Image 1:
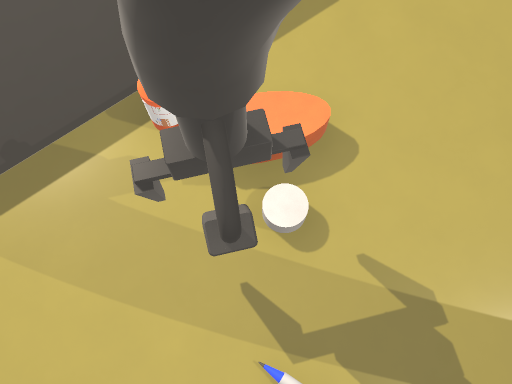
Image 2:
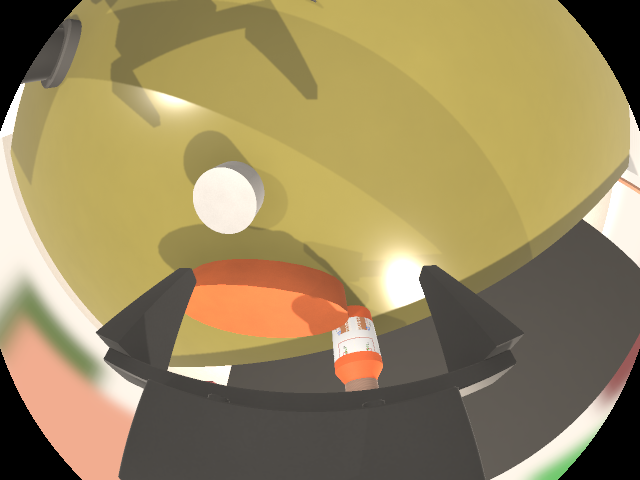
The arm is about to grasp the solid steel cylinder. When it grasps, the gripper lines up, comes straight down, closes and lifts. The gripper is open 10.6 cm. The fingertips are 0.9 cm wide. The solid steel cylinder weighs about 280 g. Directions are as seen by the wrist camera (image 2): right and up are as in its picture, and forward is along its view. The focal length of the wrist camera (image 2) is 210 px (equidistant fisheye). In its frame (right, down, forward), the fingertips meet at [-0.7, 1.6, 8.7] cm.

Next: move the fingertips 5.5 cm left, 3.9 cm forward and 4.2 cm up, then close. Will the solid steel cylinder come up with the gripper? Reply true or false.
true

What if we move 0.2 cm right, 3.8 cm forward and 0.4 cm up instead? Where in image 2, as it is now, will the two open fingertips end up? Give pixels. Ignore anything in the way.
[229, 259] and [397, 256]

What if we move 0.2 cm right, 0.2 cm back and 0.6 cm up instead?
[195, 263] and [427, 260]

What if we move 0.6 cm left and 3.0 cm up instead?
[183, 211] and [408, 206]

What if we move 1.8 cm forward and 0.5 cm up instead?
[211, 260] and [405, 258]
